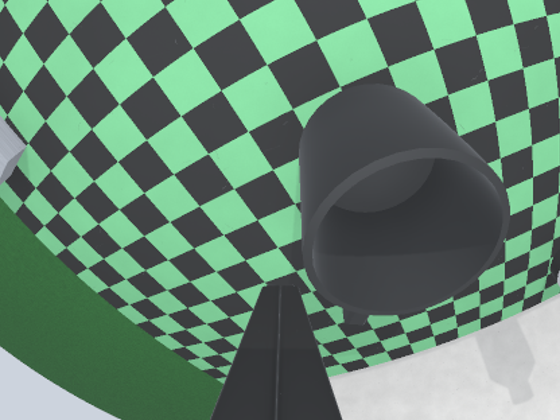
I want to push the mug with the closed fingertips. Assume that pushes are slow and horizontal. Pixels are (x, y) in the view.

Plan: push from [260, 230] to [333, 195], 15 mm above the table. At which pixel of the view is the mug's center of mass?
[382, 194]

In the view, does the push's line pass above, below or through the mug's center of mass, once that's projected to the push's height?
Through it

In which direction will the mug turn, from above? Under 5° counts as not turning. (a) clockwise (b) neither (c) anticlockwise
b
